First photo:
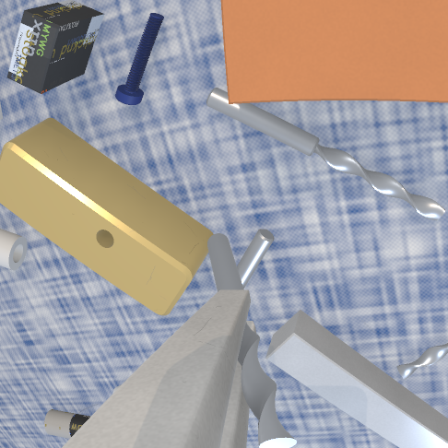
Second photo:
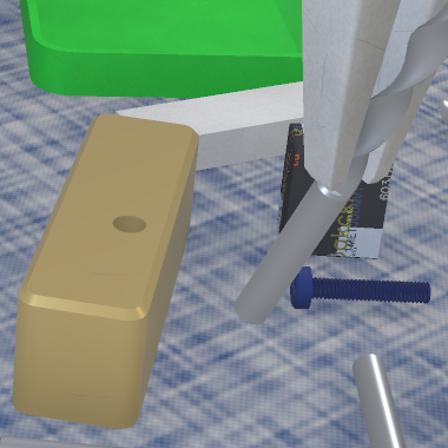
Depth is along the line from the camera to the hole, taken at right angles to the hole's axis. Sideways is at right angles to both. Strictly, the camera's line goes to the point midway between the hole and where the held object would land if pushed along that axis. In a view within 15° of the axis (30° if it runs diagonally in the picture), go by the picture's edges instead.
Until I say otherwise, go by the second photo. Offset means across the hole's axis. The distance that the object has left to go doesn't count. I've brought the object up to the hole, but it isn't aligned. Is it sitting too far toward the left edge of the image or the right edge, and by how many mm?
The right edge, 25.4 mm
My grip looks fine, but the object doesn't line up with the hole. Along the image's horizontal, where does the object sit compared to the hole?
To the right of it.
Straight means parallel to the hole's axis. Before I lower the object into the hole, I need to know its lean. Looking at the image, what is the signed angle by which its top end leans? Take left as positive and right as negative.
-17°
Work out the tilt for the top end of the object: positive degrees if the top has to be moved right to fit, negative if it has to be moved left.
-17°
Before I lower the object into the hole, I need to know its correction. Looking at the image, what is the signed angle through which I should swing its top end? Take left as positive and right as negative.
17°
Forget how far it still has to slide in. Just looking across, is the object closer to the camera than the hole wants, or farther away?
closer
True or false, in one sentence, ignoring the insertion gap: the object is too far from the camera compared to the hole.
False, it is not too far from the camera.
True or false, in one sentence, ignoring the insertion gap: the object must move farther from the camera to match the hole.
True, it must move farther from the camera.
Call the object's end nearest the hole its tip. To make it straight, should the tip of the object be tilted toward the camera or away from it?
The tip should be tilted 18° toward the camera.
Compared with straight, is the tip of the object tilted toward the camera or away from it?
The tip is tilted 18° away from the camera.
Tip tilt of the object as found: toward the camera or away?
As found, the tip is tilted 18° away from the camera.
